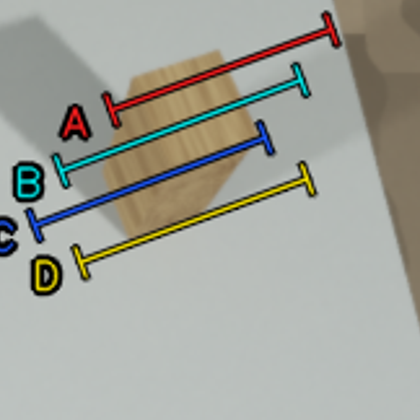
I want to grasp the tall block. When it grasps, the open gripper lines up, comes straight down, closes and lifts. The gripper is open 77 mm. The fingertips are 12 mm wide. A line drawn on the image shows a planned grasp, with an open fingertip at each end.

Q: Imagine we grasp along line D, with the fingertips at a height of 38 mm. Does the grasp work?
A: No.
